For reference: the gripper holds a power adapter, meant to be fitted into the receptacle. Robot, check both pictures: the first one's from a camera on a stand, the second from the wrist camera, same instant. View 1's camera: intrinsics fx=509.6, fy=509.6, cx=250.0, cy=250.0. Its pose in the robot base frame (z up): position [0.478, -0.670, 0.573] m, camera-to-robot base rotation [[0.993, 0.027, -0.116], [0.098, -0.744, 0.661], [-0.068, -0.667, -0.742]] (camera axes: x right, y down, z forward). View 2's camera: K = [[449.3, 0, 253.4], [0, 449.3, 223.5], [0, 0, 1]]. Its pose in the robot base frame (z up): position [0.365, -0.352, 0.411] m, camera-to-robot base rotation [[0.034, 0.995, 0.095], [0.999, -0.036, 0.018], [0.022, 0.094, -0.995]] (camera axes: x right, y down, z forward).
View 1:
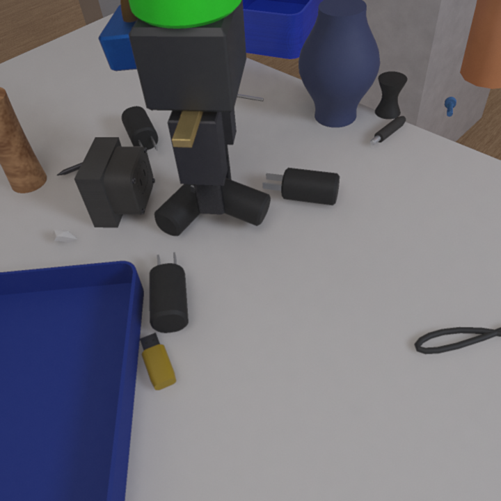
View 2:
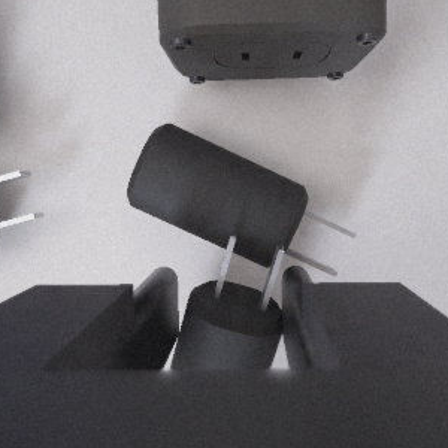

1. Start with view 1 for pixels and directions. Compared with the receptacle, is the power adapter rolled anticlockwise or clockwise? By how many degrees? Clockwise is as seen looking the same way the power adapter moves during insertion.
1° anticlockwise

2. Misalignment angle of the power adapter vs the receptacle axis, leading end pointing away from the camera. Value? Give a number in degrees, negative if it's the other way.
+7

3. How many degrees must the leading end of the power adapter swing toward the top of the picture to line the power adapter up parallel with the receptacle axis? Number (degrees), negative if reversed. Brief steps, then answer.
Leading end at (194, 183)
50 mm back along its center line: (248, 204)
If it were straight, that would be at (253, 184)
The difference has a component of 20.3 px toward the bottom of the picture
At about 1.21 px/mm, that's 20.3 / 1.21 = 16.8 mm
Its rear end leans asin(16.8 / 50) = 20° that way, so its leading end points toward the top of the picture
=> -20

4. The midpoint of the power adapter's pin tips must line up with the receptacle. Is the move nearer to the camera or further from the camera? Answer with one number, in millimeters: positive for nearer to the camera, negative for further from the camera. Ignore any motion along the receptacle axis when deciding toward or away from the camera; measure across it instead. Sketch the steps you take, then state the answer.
View 1: leading end at (194, 183), receptacle at (142, 177)
View 2: leading end at (257, 240), receptacle at (271, 56)
Let g be the gap along the axis, d the offset away from view 1's camera, and s the offset downward in view 1
s ≈ 4.6 mm
In view 1 it looks 42.4 mm out along the axis: 0.95 g + 0.32 d = 42.4
In view 2 it looks -4.9 mm across the axis (right is positive): 0.71 d - 0.7 s = -4.9
Solving: g = 45.4 mm, d = -2.4 mm
=> -2.4
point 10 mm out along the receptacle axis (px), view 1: (154, 177)
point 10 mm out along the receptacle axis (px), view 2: (272, 97)
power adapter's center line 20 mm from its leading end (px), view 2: (237, 307)
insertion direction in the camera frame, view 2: [-0.03, -0.99, -0.09]
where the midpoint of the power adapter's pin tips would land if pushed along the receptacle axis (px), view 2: (251, 58)
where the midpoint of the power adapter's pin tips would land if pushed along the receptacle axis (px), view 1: (141, 182)
